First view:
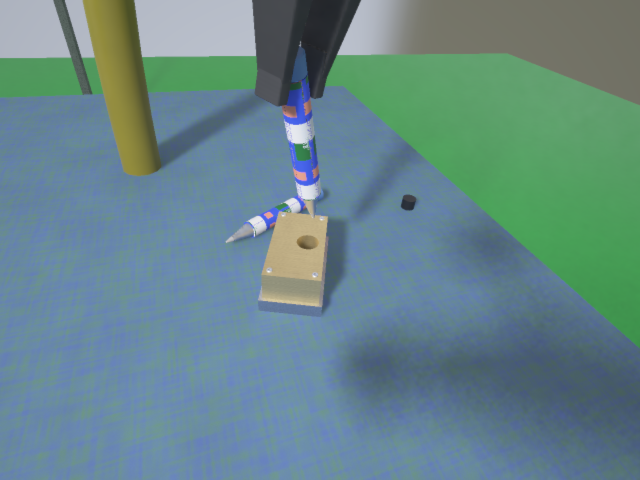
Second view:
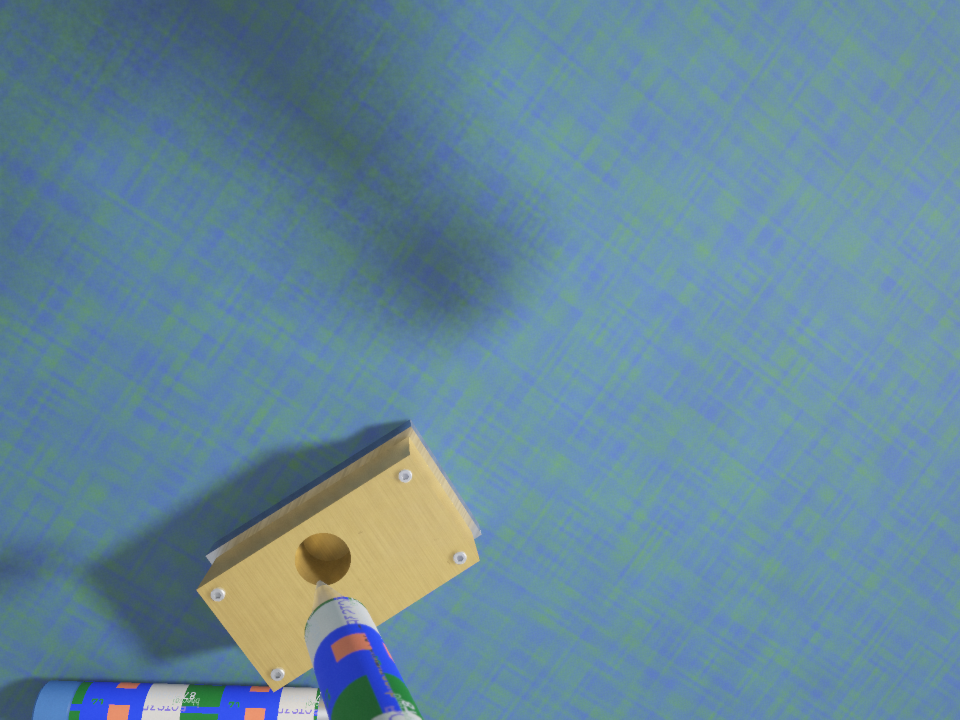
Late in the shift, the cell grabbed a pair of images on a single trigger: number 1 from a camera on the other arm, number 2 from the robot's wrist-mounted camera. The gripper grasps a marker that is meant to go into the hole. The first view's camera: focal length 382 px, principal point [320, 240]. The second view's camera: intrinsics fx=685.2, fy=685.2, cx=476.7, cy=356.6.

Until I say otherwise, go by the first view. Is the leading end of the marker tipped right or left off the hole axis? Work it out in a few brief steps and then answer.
Leading end at [313, 217]
50 mm back along its center line: [306, 172]
If it were straight, that would be at [317, 163]
The difference has a component of 10.1 px left
At about 1.34 px/mm, that's 10.1 / 1.34 = 7.5 mm
Its tail end leans asin(7.5 / 50) = 9° that way, so its leading end points right
Answer: right

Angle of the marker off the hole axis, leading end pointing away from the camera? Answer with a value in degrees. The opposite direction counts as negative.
13

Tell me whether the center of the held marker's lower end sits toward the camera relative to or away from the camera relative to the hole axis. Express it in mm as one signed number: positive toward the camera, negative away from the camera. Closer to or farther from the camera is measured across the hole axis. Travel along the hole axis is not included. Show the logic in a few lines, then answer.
The first view: leading end at [313, 217], hole at [307, 242]
The second view: leading end at [319, 583], hole at [323, 559]
Let g be the gap along the axis, d the offset away from the first view's camera, and s the offset to the right in the first view
s ≈ 3.3 mm
In the first view it looks 20.9 mm out along the axis: 0.77 g + 0.64 d = 20.9
In the second view it looks 0.8 mm across the axis (right is positive): -0.65 d - 0.76 s = 0.8
Solving: g = 31.4 mm, d = -5.1 mm
Answer: 5.1
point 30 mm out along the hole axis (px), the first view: [309, 215]
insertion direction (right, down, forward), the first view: [-0.07, 0.77, 0.63]
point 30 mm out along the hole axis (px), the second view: [312, 598]
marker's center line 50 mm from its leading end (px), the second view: [353, 666]
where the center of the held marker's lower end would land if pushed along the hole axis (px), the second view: [329, 544]
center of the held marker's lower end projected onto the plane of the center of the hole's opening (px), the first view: [311, 246]

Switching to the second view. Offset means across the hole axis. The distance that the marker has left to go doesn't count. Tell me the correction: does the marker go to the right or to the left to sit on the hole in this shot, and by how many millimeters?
To the left, 0.8 millimeters
